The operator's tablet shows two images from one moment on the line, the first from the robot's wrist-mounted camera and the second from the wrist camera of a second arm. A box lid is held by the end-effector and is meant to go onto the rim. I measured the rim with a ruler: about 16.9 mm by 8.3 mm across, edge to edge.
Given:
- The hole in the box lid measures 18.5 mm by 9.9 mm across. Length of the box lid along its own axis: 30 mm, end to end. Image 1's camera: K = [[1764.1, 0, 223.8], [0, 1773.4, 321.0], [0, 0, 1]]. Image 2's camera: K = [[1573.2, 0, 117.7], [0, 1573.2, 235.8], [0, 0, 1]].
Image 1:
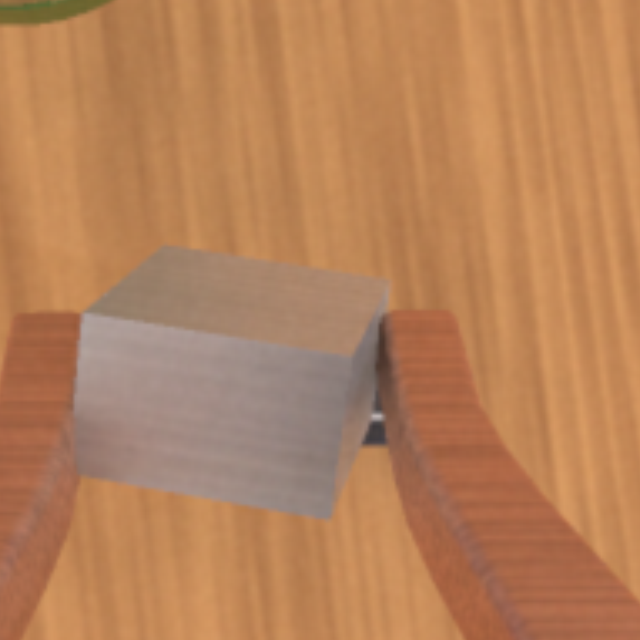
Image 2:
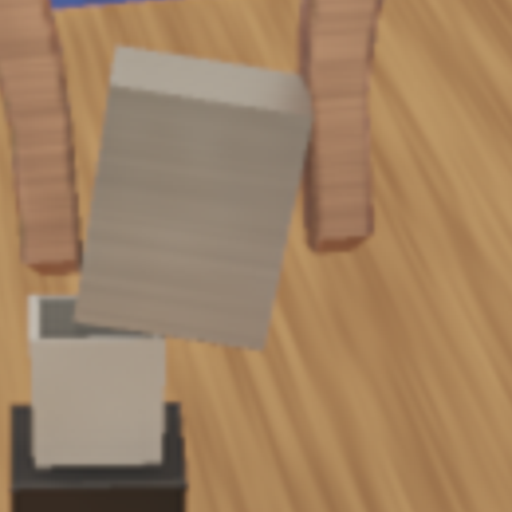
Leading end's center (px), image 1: (268, 330)
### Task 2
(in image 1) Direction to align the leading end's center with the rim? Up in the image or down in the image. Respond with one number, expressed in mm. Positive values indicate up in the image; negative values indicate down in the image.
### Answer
-4.5
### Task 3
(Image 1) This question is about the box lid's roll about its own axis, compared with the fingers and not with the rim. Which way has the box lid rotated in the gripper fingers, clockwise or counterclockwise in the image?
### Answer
Clockwise
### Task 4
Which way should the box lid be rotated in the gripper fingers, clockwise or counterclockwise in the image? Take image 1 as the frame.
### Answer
Counterclockwise
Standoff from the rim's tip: 4.8 mm
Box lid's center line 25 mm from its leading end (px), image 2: (204, 120)
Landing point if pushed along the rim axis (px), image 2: (168, 339)
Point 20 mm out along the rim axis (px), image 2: (97, 194)
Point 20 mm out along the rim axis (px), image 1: (360, 374)
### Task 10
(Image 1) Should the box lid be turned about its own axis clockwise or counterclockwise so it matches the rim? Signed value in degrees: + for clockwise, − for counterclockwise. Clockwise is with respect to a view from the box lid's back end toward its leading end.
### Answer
-7
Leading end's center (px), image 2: (169, 311)
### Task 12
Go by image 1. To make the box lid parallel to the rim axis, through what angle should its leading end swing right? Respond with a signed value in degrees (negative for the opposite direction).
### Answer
-9
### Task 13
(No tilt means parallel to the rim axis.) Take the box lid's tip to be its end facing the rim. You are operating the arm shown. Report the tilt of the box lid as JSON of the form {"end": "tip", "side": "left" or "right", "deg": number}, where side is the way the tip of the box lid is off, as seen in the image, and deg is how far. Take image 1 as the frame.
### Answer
{"end": "tip", "side": "right", "deg": 9}
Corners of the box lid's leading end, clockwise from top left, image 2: (82, 271), (260, 299), (263, 353), (72, 323)
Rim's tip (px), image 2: (97, 316)
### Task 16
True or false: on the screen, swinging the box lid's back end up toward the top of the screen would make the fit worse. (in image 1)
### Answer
False
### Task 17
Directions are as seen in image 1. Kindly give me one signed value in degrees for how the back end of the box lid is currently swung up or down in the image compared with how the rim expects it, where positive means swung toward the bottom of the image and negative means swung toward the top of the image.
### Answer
+16°
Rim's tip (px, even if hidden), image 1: (354, 376)
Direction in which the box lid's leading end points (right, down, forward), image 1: [0.20, -0.23, 0.95]
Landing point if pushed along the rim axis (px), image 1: (269, 332)
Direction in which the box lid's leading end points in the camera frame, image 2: [-0.14, 0.90, 0.41]
